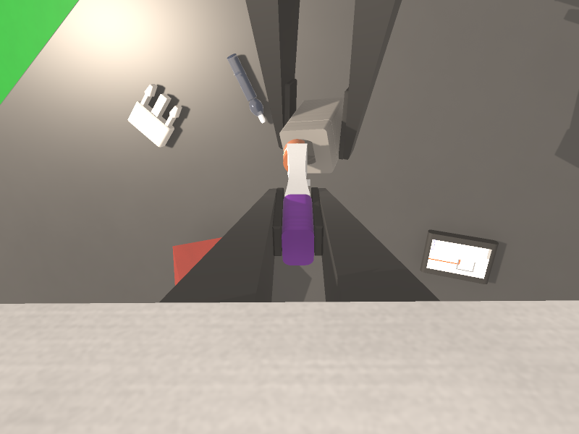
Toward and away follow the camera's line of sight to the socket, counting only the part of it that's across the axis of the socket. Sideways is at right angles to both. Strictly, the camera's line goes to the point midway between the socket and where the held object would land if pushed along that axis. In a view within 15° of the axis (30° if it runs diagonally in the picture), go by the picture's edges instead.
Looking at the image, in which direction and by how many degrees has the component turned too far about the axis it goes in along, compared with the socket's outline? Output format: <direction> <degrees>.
clockwise 11
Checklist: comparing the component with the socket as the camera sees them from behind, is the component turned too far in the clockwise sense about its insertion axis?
Yes
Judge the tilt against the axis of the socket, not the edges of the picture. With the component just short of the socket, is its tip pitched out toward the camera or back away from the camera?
Back away from the camera
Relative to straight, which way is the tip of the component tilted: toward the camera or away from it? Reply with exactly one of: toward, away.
away
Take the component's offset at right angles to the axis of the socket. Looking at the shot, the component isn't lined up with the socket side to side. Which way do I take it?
Right
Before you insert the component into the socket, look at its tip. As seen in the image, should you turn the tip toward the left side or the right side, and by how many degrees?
The right side, 14 degrees
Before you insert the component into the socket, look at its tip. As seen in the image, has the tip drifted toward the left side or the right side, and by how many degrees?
The left side, 14 degrees
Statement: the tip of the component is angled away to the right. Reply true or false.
false
